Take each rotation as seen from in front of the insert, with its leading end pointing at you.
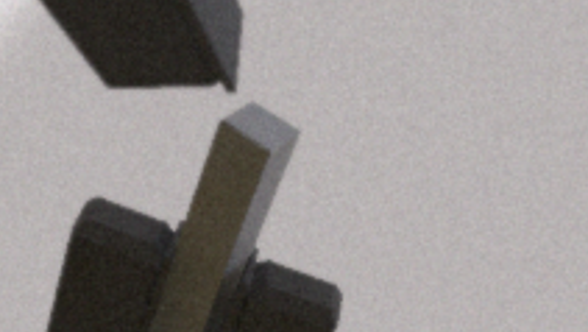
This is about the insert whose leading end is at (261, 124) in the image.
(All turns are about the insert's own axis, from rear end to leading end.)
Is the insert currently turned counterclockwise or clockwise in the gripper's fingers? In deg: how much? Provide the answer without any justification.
clockwise, 22°
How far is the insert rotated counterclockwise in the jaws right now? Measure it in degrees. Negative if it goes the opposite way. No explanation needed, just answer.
-22
